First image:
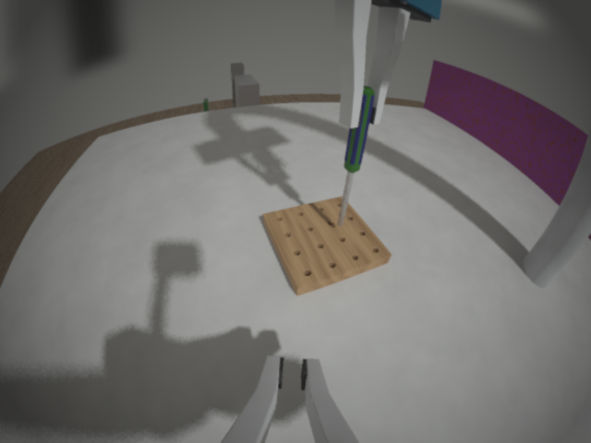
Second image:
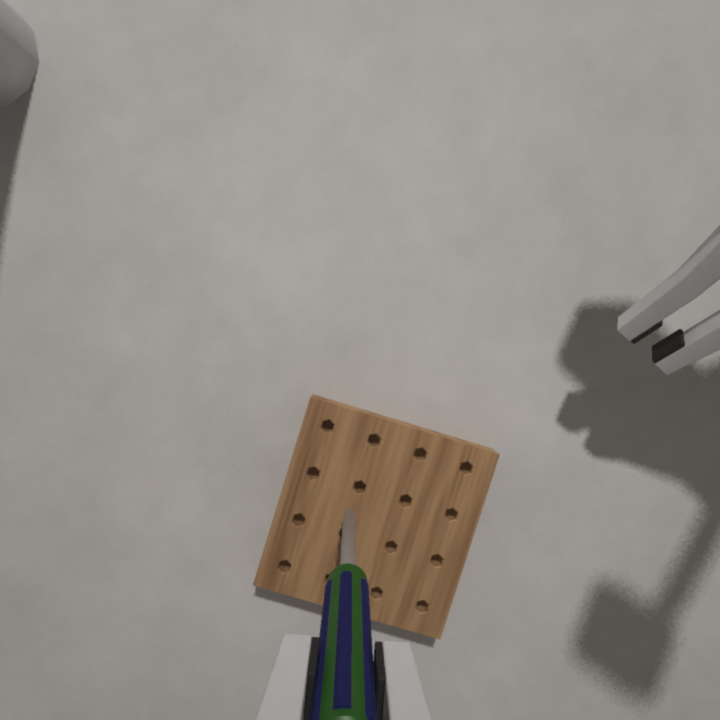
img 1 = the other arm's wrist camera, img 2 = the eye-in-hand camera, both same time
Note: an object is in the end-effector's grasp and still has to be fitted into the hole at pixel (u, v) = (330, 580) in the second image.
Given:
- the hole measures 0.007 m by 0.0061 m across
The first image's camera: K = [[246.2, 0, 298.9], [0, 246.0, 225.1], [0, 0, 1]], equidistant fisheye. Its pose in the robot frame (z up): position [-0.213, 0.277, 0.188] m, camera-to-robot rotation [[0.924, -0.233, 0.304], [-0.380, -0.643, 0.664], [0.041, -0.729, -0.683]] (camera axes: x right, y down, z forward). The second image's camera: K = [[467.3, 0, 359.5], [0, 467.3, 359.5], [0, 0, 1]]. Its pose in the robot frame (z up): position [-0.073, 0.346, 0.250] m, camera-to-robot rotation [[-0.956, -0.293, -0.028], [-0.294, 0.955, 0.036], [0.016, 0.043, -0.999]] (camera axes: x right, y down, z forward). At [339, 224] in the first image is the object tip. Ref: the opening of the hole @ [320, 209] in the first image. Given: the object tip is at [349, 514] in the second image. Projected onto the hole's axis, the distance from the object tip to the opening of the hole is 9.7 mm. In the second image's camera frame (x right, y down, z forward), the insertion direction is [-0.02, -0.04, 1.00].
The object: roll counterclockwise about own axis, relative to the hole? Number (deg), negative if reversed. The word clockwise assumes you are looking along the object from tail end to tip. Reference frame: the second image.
12
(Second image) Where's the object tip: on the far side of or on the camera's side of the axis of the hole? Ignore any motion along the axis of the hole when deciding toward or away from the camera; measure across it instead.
camera's side
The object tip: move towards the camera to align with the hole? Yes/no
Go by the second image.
no
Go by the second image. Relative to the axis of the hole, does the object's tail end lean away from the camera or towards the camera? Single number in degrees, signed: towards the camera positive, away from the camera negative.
1
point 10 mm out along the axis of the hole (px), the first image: [321, 202]
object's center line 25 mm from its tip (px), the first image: [344, 205]
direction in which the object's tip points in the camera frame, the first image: [-0.05, 0.72, 0.69]
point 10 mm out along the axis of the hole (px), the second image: [329, 590]
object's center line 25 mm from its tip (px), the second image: [348, 534]
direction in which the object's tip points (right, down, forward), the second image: [-0.01, -0.03, 1.00]
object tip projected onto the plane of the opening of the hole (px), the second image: [349, 507]
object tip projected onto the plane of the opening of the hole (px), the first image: [338, 231]
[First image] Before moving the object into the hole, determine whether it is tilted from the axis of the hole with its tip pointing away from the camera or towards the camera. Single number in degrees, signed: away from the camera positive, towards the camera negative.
0
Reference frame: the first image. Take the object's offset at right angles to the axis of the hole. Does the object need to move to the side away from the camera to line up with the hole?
Yes
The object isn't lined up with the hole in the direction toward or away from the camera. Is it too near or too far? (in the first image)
Too near
